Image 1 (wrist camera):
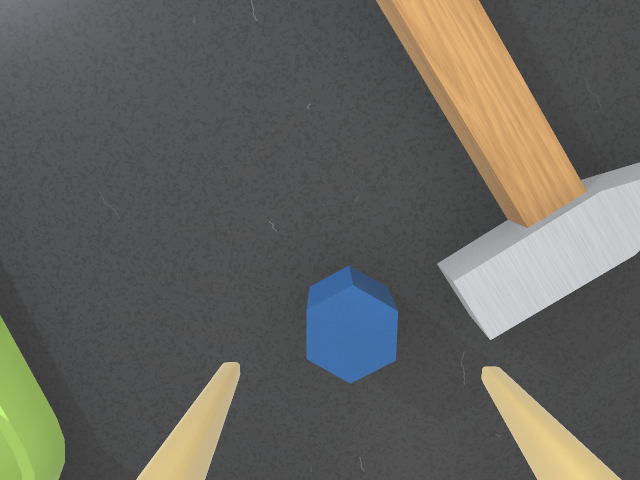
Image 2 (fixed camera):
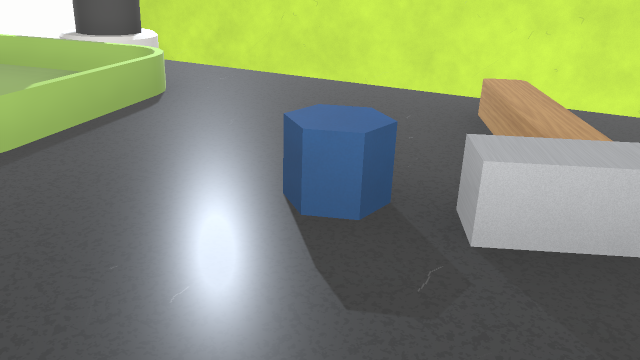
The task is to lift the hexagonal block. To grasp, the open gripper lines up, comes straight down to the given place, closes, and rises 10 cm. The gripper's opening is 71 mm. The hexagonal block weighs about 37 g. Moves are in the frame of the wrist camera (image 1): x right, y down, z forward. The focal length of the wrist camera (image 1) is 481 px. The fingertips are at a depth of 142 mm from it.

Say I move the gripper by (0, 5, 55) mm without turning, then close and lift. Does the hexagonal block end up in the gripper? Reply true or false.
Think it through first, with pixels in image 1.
Open fingertips: (261, 346) and (435, 349)
Their height above the table: 38 mm
Way in: clear.
Between the pads: nothing. They close 5 mm short of it.
Answer: false
